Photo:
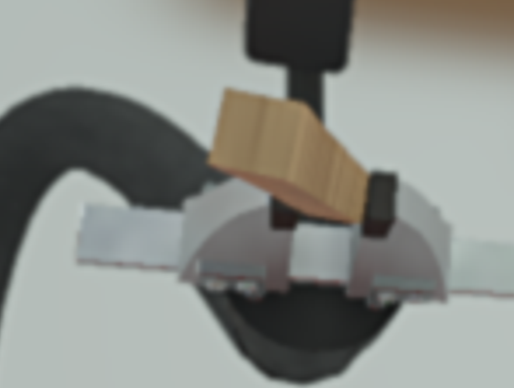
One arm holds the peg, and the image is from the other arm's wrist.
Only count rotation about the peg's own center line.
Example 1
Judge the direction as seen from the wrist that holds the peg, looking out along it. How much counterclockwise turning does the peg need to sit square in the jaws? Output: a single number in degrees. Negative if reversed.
-7

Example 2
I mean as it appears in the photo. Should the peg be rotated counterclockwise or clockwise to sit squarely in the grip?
Counterclockwise
